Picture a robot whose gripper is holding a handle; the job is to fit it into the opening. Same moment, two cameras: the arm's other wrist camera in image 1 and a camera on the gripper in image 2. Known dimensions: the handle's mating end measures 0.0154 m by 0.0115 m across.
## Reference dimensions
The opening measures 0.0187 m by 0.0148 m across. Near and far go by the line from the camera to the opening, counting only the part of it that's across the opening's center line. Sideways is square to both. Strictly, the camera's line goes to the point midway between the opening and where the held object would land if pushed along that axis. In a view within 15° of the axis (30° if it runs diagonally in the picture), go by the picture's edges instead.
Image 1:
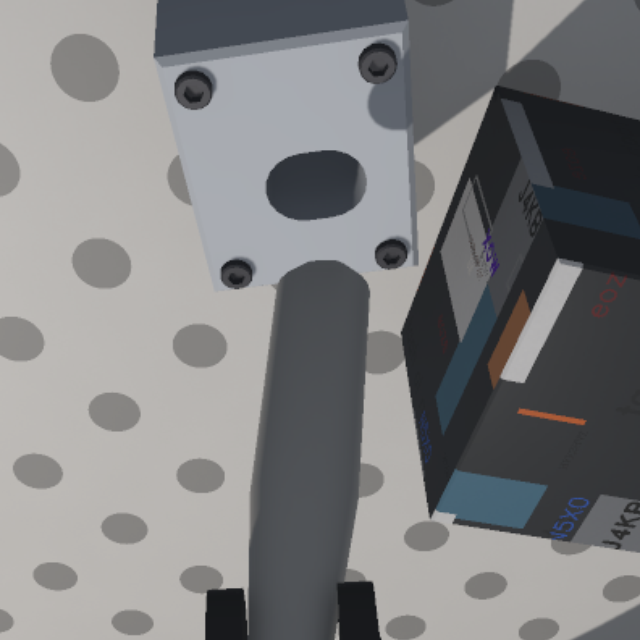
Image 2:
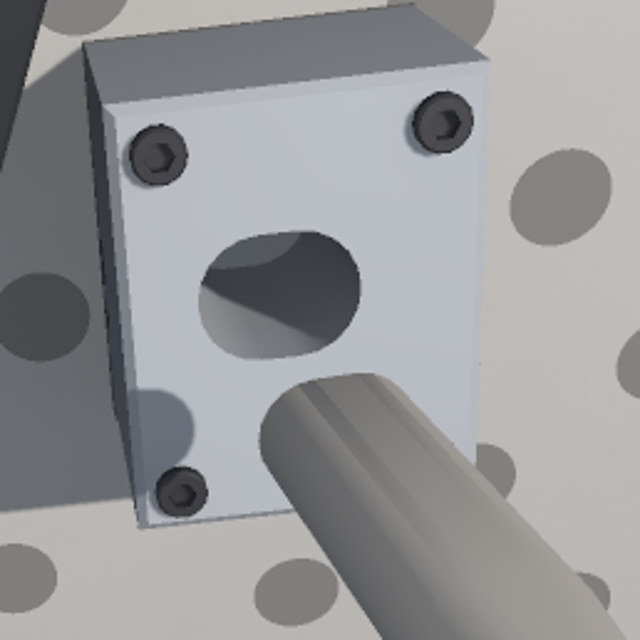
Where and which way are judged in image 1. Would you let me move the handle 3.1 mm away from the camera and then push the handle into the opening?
Not yet. Tilt the handle's rear end 7° right, pivoting on its leading end. Then make that move, and slide it straight in.

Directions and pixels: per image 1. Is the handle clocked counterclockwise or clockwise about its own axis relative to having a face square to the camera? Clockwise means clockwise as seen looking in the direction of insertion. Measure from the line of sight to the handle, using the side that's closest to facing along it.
Counterclockwise

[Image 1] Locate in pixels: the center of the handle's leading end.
(324, 276)

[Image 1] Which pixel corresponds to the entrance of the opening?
(316, 186)

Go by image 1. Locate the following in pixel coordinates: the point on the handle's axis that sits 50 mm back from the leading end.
(301, 523)

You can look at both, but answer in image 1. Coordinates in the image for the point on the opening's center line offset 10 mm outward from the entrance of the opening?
(319, 221)

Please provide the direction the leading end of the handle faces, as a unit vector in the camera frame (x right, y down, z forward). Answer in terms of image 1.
[0.08, -0.82, 0.57]

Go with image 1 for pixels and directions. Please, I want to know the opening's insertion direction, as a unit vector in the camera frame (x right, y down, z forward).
[-0.05, -0.82, 0.57]

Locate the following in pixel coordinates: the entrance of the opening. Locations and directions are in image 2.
(279, 296)

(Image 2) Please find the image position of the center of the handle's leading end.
(322, 415)

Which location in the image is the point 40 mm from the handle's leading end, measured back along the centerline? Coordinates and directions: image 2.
(475, 606)

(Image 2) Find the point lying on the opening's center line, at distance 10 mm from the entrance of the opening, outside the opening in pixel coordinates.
(294, 326)

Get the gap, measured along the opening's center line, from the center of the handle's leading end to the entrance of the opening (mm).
27.8 mm

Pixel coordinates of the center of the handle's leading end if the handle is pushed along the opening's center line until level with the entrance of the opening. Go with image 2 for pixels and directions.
(278, 323)

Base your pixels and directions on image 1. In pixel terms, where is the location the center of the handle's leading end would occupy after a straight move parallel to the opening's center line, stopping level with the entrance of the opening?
(315, 172)
